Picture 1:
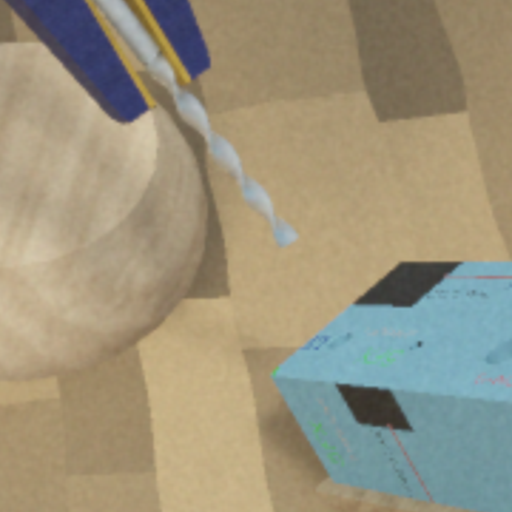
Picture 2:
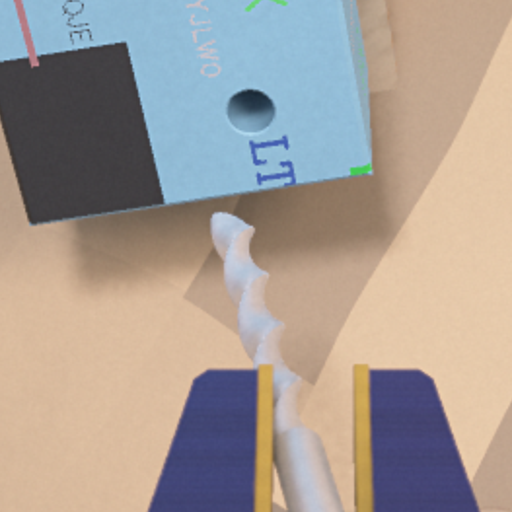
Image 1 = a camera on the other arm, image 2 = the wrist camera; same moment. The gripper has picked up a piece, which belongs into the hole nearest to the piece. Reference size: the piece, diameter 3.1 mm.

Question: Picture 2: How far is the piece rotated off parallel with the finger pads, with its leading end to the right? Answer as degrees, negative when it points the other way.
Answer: -8.6
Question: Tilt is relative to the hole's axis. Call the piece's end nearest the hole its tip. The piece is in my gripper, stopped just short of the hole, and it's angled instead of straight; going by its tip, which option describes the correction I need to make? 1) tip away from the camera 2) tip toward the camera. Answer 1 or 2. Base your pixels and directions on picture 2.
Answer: 2
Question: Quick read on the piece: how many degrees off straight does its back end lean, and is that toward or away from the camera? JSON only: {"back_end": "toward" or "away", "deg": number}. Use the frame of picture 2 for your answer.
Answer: {"back_end": "toward", "deg": 6.0}
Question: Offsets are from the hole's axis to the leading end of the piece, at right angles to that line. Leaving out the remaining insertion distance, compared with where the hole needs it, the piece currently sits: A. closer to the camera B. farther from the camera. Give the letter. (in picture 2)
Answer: B
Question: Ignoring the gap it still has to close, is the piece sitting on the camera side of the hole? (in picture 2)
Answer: No
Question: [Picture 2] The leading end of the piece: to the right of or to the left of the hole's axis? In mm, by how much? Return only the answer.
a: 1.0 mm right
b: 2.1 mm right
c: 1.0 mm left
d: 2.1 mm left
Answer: c
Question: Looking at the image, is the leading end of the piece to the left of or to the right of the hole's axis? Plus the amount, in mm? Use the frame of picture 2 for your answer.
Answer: left, 1.0 mm
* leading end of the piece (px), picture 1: x=289, y=241
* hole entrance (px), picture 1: x=339, y=340
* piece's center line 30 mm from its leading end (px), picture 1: x=162, y=72
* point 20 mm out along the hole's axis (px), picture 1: x=270, y=219
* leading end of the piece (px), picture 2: x=230, y=224
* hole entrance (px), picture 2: x=250, y=112
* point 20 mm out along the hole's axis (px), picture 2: x=244, y=242
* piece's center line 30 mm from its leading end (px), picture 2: x=290, y=426
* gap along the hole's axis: 15.6 mm
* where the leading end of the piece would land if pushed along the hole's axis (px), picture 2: x=236, y=124
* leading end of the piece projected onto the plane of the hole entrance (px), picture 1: x=341, y=334
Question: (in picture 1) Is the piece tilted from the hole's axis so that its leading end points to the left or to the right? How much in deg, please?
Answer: right, 6.3 deg
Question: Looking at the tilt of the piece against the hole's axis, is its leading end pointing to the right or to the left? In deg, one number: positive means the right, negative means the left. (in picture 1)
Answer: 6.3
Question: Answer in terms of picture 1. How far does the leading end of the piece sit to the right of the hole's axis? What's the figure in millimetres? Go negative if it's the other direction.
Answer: 0.7
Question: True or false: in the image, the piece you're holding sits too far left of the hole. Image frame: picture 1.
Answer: False
